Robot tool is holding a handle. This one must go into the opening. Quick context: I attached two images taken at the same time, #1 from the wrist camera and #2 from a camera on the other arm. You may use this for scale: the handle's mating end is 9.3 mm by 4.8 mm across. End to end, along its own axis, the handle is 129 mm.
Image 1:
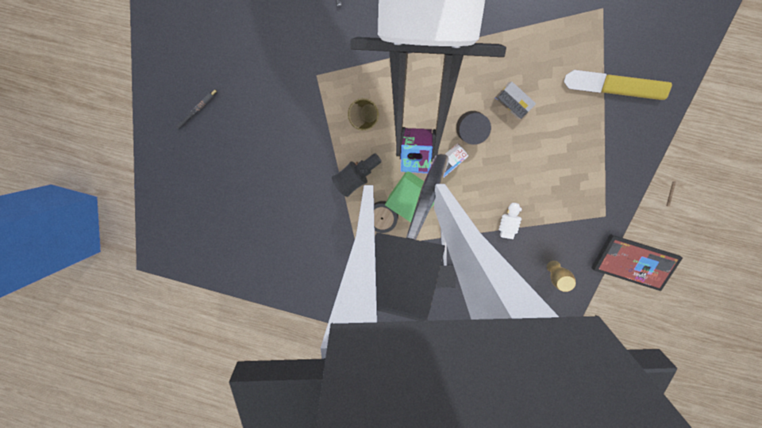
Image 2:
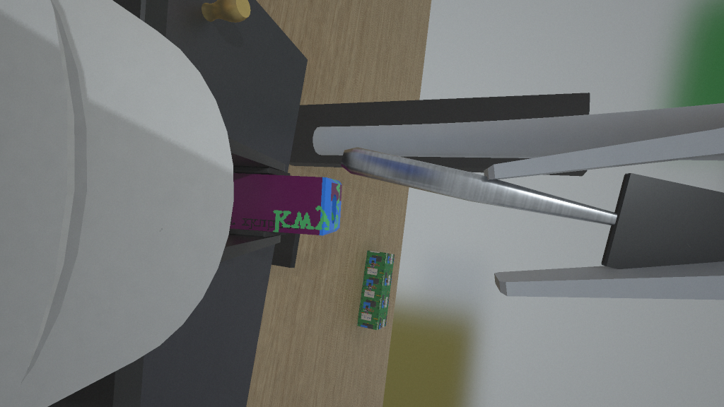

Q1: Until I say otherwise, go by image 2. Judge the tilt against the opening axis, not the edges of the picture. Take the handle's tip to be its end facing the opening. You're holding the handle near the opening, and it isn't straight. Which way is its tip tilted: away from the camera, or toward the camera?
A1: toward
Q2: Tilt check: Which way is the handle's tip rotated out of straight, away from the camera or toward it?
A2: The tip is rotated 3° toward the camera.
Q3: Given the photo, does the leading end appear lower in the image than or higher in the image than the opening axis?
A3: Higher
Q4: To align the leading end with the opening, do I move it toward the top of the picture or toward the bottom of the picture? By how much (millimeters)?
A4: Down, 17.8 mm
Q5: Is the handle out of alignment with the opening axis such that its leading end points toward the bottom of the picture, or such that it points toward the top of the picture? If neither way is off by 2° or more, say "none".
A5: Up
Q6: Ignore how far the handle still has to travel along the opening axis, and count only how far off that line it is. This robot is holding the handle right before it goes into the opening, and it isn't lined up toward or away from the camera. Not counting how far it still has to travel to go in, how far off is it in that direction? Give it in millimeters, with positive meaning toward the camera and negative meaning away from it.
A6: +2.0 mm
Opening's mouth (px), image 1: (414, 157)
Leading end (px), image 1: (442, 156)
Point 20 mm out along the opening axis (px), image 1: (413, 169)
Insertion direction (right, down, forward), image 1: [0.13, -0.50, 0.85]
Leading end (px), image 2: (343, 158)
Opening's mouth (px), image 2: (334, 209)
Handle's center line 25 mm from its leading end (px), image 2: (414, 174)
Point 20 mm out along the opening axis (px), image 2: (390, 212)
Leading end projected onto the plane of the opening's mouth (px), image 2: (334, 157)
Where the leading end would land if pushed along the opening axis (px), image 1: (442, 154)
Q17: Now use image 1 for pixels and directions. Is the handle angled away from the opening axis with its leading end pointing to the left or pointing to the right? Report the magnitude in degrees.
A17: Right, 10°
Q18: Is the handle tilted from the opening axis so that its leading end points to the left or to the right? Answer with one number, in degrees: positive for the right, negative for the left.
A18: +10
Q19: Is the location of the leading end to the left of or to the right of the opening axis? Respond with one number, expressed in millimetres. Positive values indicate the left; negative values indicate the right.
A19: -17.8
